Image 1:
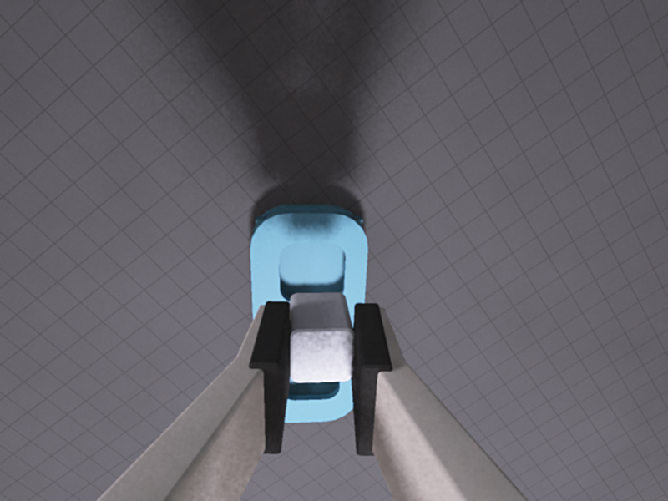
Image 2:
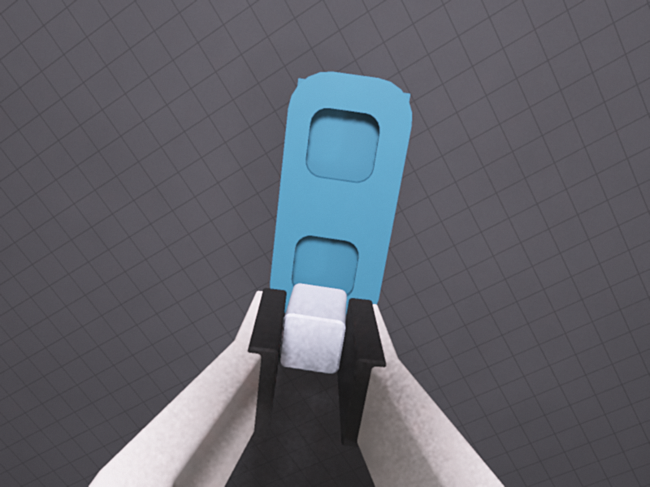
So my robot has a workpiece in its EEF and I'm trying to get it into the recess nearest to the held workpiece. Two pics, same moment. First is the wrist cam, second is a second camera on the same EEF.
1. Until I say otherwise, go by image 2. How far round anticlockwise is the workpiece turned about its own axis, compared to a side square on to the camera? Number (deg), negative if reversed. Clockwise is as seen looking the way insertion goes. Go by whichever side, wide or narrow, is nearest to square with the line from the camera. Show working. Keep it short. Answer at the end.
Across its leading end, its midline runs from (292, 306) to (341, 313)
Square to the camera, that would run from (292, 305) to (341, 314)
So it's rolled about 1° anticlockwise
Answer: 1
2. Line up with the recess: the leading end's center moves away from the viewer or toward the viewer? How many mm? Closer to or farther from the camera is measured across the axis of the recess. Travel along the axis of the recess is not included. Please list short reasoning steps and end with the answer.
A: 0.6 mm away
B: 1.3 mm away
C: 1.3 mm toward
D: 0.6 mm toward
Image 2: leading end at (317, 310), recess at (324, 267)
Image 1: leading end at (317, 316), recess at (312, 273)
Let g be the gap along the axis, d the offset away from image 2's camera, and s the offset to the right in image 2
s ≈ 0.0 mm
In image 2 it looks 13.6 mm out along the axis: 0.37 g + 0.93 d = 13.6
In image 1 it looks 13.3 mm out along the axis: 0.43 g - 0.89 d - 0.13 s = 13.3
Solving: g = 33.6 mm, d = 1.3 mm
Answer: C
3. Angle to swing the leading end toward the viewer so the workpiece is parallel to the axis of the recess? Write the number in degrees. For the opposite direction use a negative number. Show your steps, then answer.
Leading end at (317, 310)
20 mm back along its center line: (311, 342)
If it were straight, that would be at (311, 342)
The difference has a component of 0.0 px away from the viewer
At about 3.16 px/mm, that's 0.0 / 3.16 = 0.0 mm
Its back end leans asin(0.0 / 20) = 0° that way
Answer: 0
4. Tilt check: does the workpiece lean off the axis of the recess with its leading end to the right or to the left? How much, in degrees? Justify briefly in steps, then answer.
Leading end at (317, 310)
20 mm back along its center line: (311, 342)
If it were straight, that would be at (311, 342)
The difference has a component of 0.2 px to the right
At about 3.61 px/mm, that's 0.2 / 3.61 = 0.1 mm
Its back end leans asin(0.1 / 20) = 0° that way
Answer: 0°
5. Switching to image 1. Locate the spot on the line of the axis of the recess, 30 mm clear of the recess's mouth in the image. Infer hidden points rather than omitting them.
(317, 314)
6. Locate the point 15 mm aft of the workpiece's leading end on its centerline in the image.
(320, 343)
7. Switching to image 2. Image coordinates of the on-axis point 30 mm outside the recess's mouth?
(318, 301)
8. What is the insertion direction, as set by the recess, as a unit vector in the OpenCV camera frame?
[0.07, -0.32, 0.95]
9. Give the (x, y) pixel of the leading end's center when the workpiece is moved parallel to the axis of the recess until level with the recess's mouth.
(324, 270)
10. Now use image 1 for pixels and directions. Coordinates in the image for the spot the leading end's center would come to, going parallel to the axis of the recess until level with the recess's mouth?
(312, 270)
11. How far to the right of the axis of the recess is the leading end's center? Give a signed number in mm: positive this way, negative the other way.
0.2
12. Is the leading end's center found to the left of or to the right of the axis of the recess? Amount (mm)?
0.2 mm right
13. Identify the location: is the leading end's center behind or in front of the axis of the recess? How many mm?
1.2 mm in front
